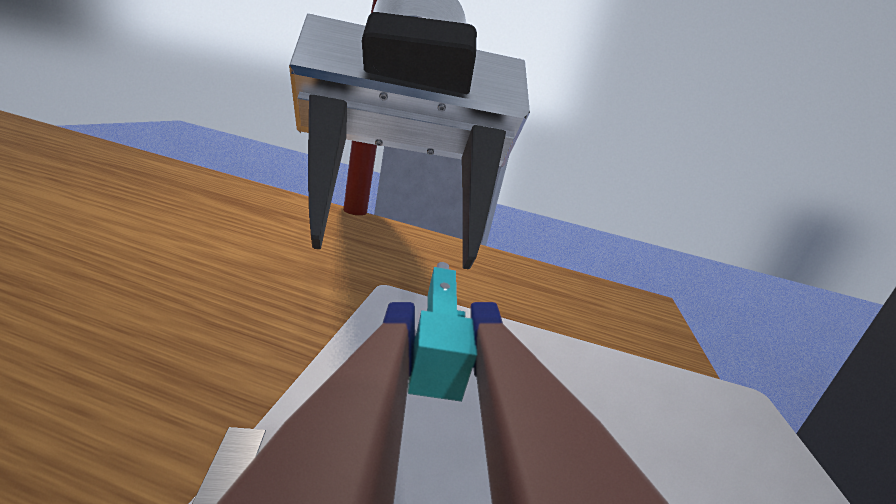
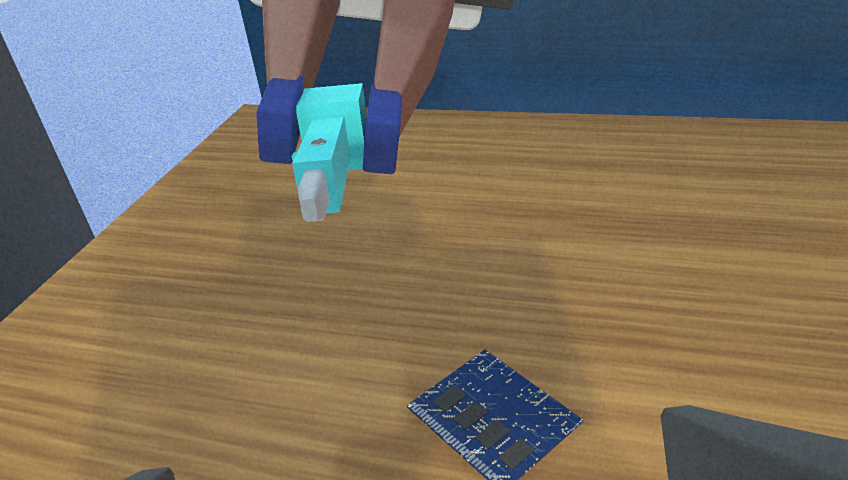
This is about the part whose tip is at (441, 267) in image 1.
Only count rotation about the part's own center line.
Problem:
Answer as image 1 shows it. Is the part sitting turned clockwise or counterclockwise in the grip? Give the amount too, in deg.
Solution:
12° clockwise
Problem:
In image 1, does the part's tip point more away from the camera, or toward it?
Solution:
away
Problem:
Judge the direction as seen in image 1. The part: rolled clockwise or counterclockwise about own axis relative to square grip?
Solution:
clockwise
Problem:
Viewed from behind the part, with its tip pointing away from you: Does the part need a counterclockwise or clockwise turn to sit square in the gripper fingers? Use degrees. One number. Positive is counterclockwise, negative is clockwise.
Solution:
12
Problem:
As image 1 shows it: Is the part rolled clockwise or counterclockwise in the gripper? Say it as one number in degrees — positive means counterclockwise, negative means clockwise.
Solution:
-12
